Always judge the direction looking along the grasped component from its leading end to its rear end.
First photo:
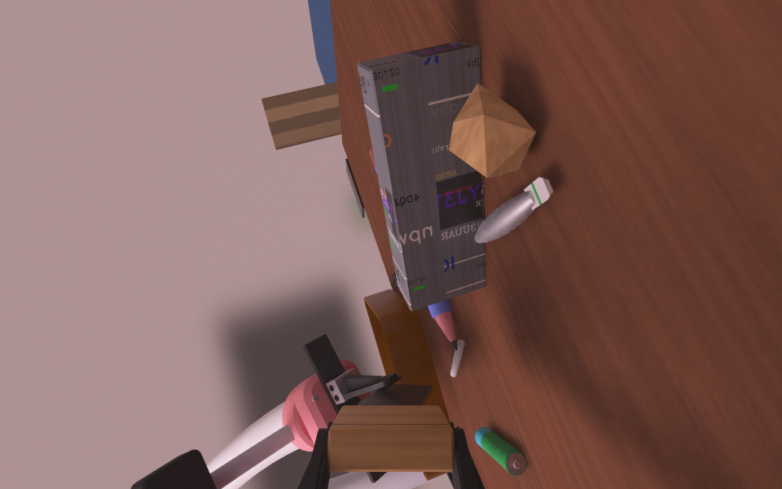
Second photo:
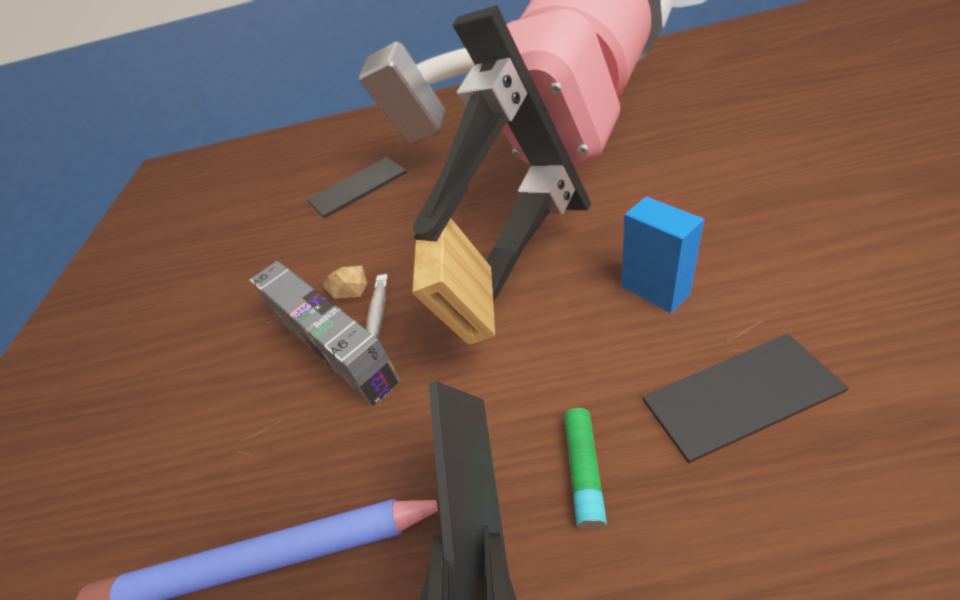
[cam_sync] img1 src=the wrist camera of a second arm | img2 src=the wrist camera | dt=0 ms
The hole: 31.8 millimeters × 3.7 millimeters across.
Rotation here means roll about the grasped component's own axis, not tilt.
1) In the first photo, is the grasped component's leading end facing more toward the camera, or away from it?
Toward

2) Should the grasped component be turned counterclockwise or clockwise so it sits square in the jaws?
Counterclockwise
